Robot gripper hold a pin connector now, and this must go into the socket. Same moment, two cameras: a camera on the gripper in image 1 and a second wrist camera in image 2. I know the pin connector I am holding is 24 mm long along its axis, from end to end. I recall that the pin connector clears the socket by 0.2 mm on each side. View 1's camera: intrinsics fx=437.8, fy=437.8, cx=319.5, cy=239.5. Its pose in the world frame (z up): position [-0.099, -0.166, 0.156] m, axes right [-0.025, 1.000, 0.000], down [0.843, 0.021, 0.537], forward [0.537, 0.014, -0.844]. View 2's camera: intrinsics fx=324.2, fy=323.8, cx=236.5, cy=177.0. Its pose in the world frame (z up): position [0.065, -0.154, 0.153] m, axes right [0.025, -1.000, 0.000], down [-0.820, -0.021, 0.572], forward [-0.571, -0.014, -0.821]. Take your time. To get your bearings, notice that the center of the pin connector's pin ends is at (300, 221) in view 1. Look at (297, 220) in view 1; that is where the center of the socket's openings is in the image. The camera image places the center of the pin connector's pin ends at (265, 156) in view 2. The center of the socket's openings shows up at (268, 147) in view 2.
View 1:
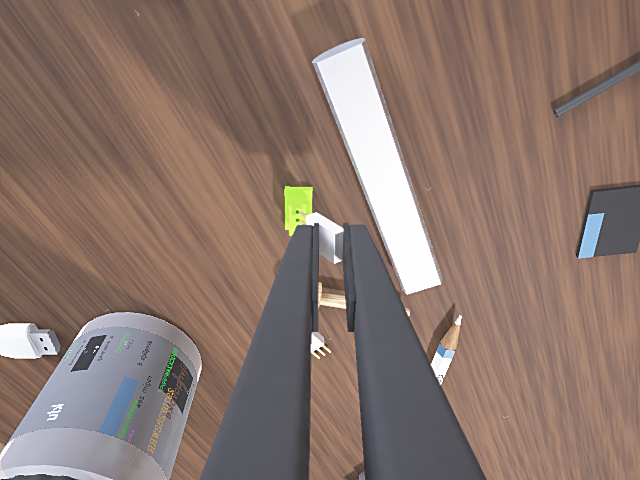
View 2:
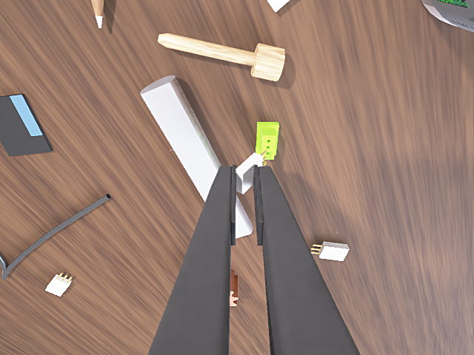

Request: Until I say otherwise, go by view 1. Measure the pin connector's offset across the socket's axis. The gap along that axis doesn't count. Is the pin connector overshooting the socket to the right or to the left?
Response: right
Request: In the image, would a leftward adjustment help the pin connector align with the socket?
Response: Yes
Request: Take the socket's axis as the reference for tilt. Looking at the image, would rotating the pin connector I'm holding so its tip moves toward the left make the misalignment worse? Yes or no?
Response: Yes
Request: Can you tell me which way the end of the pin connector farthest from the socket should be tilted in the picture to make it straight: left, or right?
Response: Left
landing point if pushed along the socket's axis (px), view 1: (301, 215)
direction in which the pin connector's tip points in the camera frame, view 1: [-0.57, -0.38, 0.73]
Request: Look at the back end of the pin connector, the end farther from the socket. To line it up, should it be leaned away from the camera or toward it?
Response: Away
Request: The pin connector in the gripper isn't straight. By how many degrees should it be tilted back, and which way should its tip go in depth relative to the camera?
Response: 8°, tip toward the camera
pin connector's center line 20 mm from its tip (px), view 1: (332, 242)
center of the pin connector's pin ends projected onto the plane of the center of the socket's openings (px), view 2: (265, 151)
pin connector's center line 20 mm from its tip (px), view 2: (243, 178)
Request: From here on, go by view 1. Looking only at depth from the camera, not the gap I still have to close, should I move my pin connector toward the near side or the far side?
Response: Toward the far side.
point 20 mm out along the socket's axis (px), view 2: (271, 169)
